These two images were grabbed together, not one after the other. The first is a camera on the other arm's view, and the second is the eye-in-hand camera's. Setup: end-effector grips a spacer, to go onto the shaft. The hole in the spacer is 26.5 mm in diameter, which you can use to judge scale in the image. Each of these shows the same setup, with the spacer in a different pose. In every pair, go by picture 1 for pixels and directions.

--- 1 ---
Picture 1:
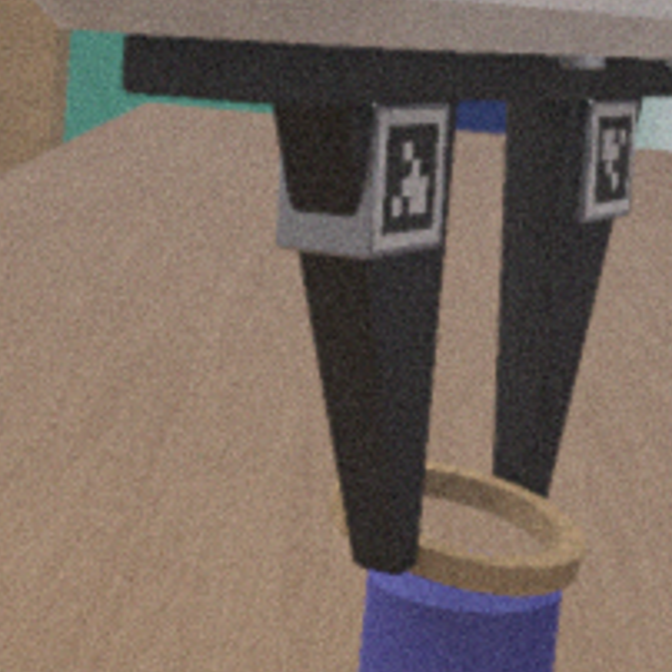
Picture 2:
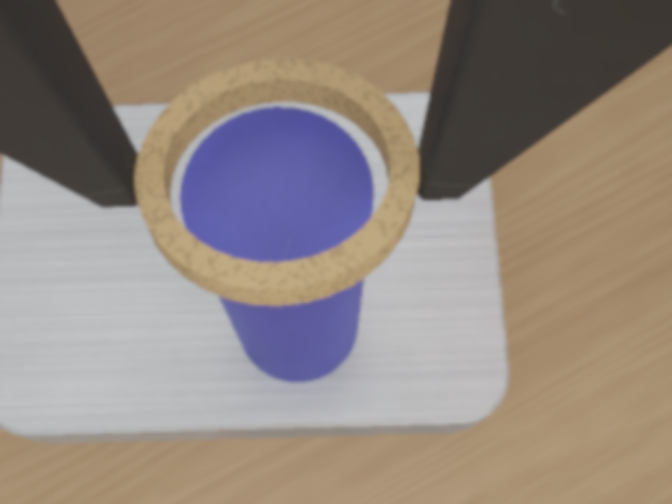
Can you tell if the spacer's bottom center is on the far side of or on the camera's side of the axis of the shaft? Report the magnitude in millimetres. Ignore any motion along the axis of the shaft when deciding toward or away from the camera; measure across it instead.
0.2 mm to the far side
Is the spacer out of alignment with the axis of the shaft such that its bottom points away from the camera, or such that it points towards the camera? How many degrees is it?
4 degrees away
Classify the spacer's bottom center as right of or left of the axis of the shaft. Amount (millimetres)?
2.0 mm left
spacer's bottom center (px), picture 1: [453, 537]

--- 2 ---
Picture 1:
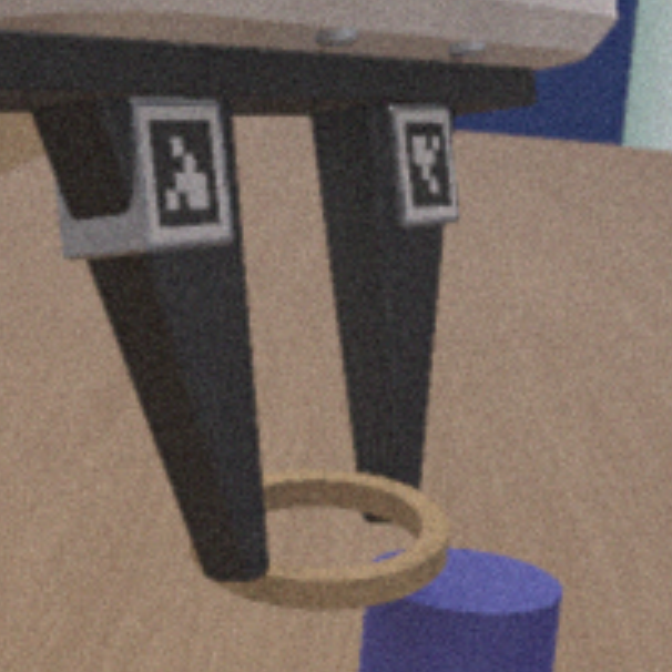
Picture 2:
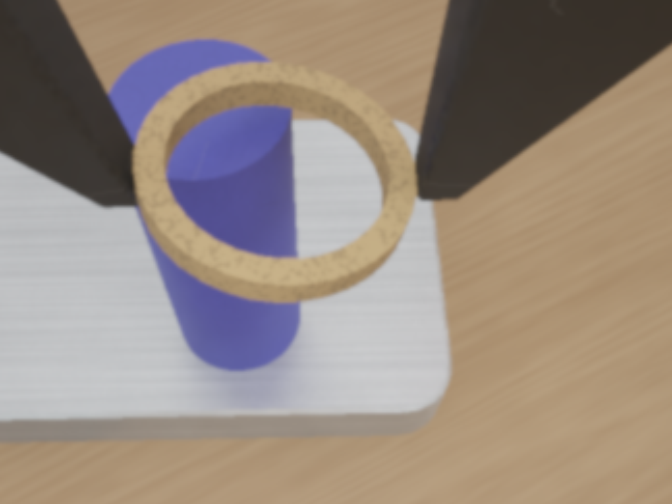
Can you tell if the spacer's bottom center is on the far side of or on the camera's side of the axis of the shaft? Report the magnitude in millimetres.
2.6 mm to the camera's side
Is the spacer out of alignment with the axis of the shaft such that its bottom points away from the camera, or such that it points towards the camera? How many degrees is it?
8 degrees away
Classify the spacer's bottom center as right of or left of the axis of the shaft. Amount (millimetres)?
19.1 mm left
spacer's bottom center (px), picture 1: [318, 550]
